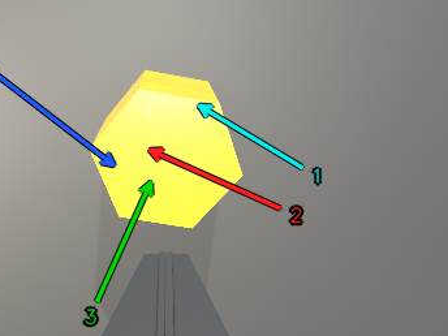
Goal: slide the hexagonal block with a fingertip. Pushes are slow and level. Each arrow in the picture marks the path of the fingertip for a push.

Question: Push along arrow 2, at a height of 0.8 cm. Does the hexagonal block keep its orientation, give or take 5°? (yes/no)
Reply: no
